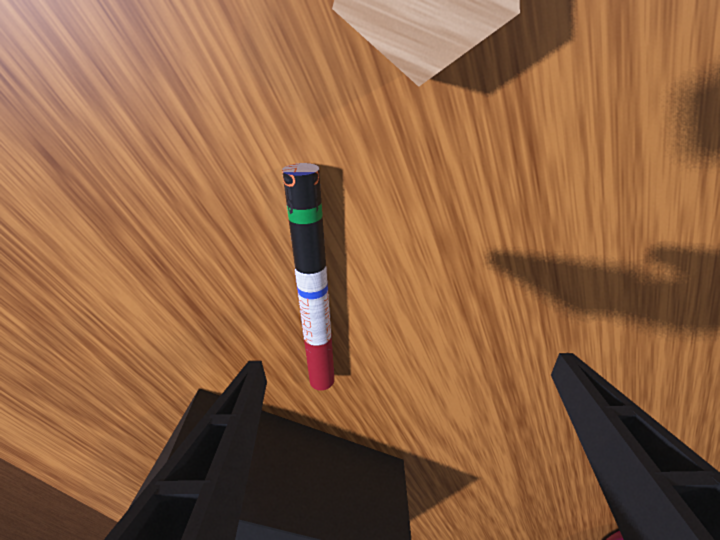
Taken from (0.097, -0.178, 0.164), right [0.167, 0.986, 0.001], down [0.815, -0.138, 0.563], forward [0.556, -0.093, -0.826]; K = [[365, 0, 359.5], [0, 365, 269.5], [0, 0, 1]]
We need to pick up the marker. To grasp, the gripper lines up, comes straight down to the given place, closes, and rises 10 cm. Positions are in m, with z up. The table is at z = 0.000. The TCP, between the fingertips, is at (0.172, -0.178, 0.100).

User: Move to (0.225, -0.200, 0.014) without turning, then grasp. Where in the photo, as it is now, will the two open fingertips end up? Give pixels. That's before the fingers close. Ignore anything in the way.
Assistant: (291, 314) and (429, 310)

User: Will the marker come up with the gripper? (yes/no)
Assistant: no

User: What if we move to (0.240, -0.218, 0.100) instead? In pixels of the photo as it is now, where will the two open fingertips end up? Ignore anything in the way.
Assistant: (218, 503) and (419, 499)

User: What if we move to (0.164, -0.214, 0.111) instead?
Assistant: (96, 403) and (420, 396)

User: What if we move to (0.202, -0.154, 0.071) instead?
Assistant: (372, 355) and (579, 350)

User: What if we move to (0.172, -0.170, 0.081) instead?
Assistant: (305, 318) and (556, 311)

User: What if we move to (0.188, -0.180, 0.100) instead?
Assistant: (276, 409) and (541, 403)

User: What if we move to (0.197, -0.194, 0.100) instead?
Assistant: (240, 431) and (487, 426)

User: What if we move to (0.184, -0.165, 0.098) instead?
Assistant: (323, 388) and (593, 382)
